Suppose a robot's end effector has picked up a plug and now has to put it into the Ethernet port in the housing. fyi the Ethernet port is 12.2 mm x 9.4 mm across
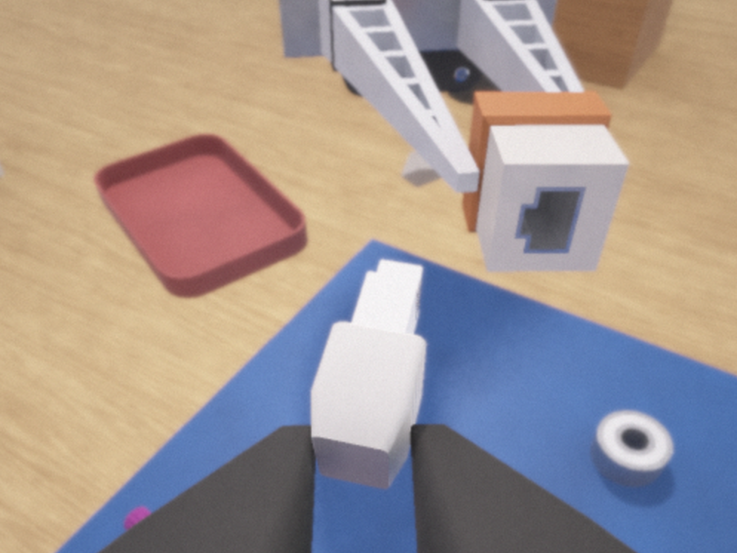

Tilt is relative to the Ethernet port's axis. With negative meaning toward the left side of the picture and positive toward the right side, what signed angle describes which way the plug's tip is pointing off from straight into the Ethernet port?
+18.2°

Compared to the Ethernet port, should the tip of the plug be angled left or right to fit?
Left.

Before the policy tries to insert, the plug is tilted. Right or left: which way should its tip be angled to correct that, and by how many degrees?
Left, 18.2 degrees

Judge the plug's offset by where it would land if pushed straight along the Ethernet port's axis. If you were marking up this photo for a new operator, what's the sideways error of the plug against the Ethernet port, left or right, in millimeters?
Left, 28 mm

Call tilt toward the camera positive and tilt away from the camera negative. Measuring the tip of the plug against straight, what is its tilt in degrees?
+9.0°
